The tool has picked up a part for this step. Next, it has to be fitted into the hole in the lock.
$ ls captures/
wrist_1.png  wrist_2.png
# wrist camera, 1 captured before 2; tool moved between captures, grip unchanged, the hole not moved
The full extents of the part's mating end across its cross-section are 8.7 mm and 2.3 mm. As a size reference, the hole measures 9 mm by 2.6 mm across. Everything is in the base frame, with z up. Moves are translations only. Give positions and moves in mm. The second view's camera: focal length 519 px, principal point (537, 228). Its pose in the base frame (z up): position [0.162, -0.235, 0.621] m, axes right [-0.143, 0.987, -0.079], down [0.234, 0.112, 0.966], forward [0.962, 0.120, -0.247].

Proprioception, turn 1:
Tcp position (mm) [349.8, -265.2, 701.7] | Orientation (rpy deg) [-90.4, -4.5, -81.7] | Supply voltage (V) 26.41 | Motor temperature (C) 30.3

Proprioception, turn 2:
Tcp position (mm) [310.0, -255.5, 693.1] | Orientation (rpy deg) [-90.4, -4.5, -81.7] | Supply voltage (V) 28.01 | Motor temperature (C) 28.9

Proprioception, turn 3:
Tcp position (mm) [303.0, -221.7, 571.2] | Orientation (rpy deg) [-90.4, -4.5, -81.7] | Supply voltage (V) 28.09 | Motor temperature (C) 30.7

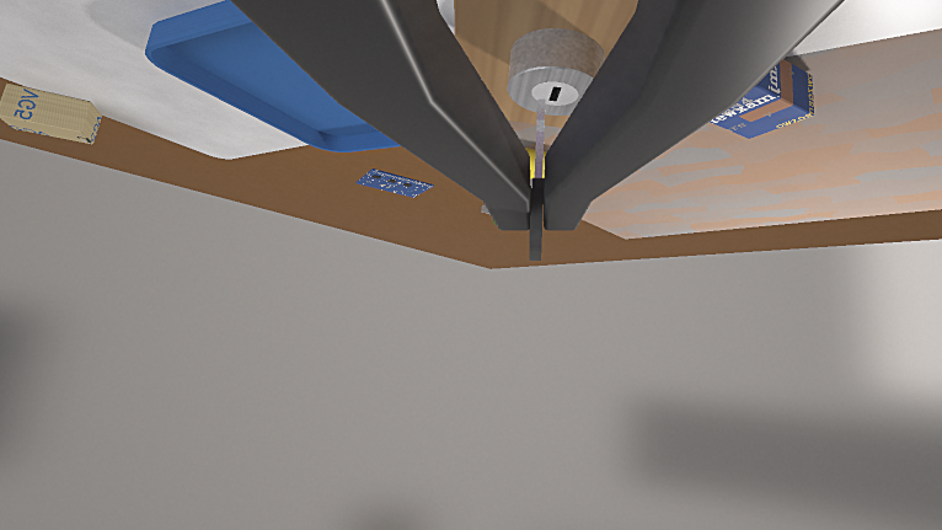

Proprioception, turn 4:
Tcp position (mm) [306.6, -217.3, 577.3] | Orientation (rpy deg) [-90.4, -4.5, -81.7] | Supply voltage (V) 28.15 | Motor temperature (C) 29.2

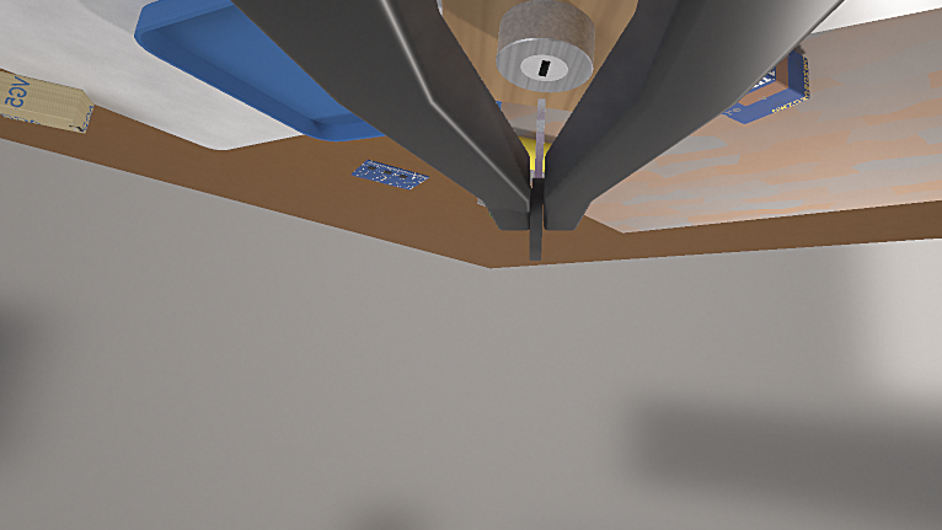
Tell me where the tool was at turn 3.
[303.0, -221.7, 571.2]
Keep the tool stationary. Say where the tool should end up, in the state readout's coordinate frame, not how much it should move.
[306.6, -217.3, 577.3]
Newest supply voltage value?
28.15 V
